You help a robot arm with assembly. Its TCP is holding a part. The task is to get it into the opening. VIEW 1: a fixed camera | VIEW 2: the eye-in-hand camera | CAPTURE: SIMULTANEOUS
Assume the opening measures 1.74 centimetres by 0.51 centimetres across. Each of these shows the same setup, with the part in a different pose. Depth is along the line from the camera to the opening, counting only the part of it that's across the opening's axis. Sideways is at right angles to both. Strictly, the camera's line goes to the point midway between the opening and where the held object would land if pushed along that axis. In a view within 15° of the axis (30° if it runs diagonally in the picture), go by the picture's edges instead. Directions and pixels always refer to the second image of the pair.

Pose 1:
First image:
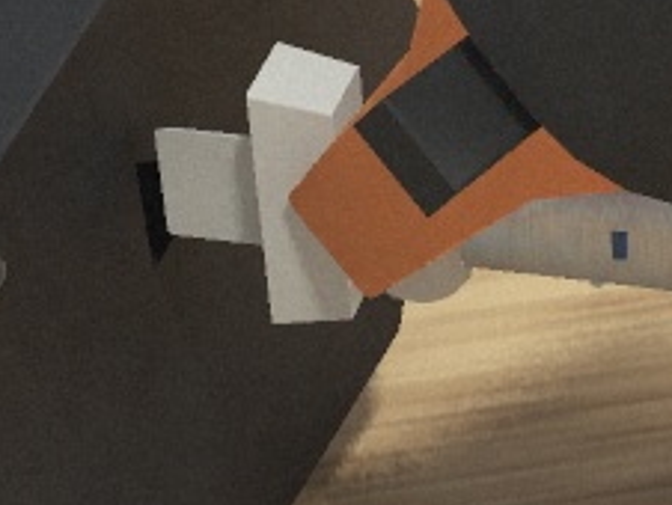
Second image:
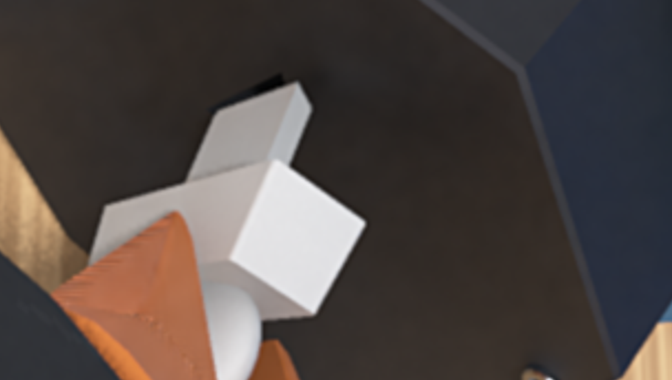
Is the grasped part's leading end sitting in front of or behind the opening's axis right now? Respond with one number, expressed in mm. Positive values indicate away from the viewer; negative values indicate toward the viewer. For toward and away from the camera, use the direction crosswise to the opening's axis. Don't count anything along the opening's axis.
-6.9
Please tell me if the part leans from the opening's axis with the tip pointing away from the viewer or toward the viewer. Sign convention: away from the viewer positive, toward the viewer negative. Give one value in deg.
-3
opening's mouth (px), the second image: (254, 108)
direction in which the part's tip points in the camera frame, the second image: [0.37, -0.86, 0.34]

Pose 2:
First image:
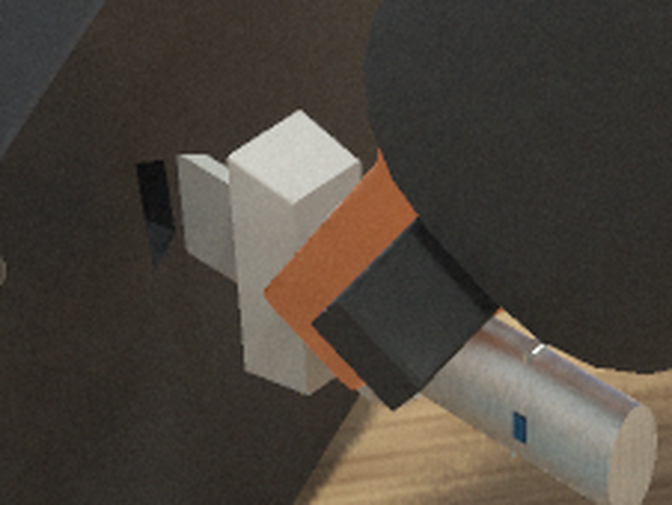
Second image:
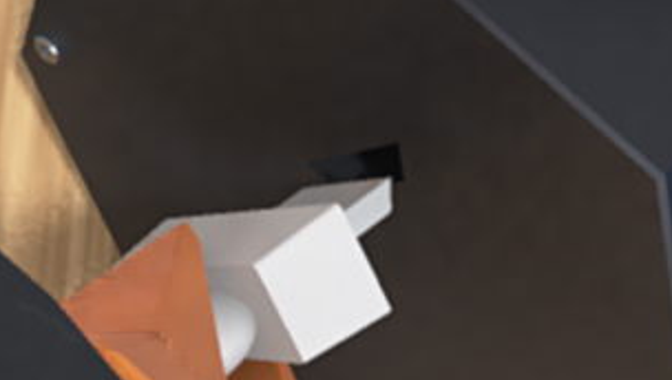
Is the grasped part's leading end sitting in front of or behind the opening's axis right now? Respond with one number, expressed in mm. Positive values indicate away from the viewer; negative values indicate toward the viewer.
-4.6
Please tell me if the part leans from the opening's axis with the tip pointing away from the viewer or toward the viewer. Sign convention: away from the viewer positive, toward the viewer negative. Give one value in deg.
2
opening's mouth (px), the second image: (360, 170)
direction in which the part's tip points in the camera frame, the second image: [0.74, -0.51, 0.44]

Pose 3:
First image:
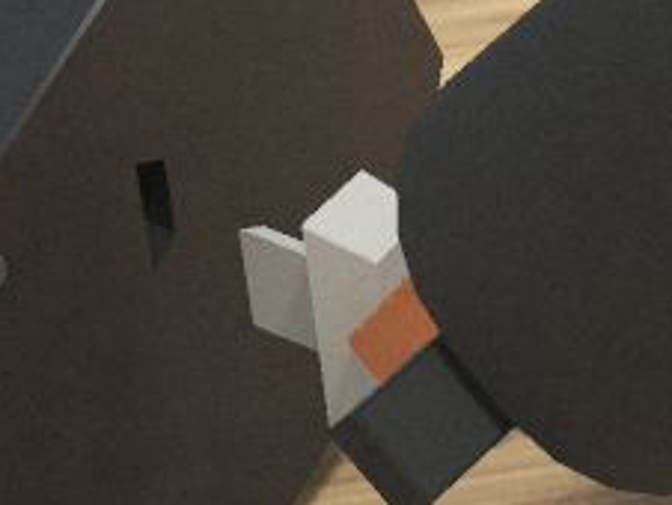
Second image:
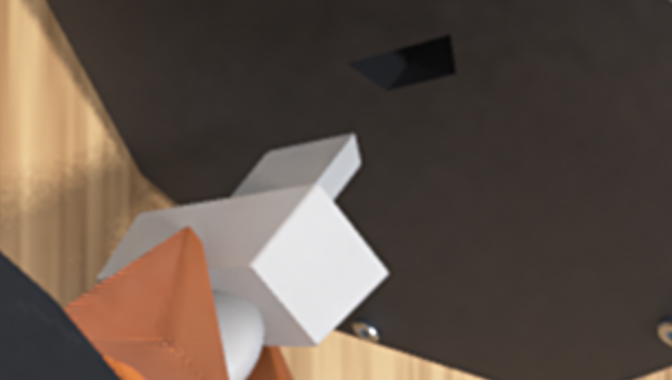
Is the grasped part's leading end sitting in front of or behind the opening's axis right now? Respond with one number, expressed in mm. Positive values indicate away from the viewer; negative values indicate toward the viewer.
2.5
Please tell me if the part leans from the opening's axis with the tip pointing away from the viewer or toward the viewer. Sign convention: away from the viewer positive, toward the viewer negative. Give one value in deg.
1
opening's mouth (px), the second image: (408, 66)
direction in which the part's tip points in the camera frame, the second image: [0.58, -0.70, 0.42]

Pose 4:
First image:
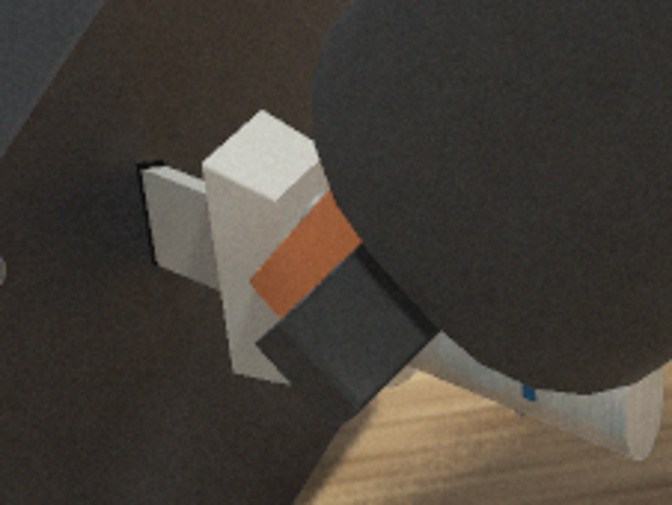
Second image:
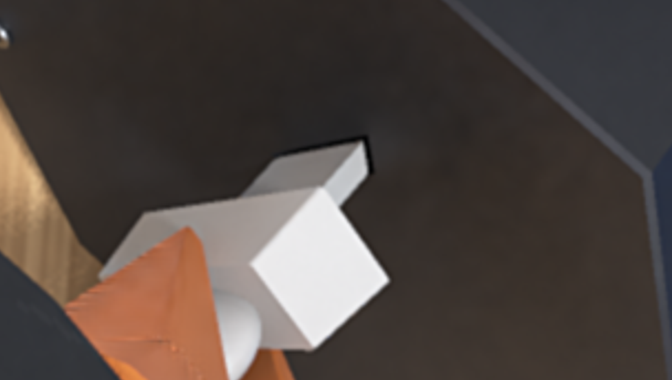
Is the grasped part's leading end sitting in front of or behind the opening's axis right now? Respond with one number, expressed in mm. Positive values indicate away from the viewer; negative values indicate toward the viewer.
0.0
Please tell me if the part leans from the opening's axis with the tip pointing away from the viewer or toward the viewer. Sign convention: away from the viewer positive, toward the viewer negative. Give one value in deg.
0
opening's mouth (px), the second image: (328, 162)
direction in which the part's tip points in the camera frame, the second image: [0.62, -0.66, 0.43]

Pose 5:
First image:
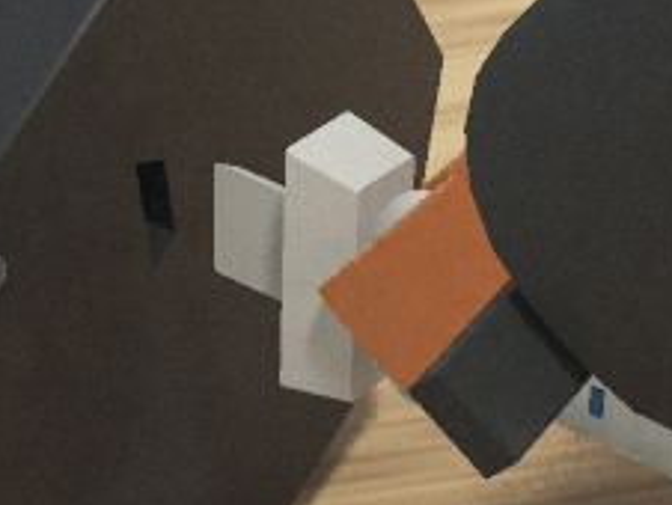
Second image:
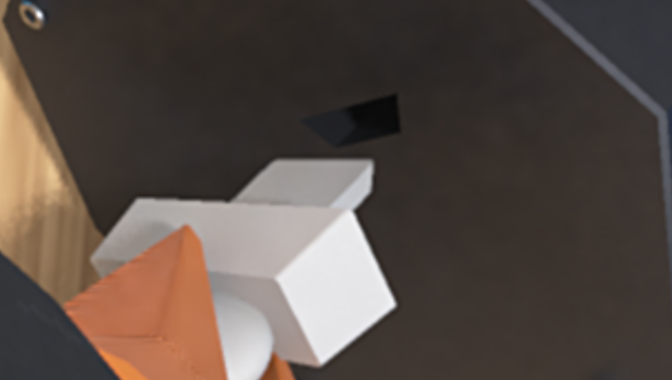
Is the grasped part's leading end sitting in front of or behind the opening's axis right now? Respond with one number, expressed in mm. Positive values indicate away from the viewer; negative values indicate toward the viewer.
-3.7
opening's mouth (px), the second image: (356, 124)
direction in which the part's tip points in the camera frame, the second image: [0.64, -0.61, 0.48]
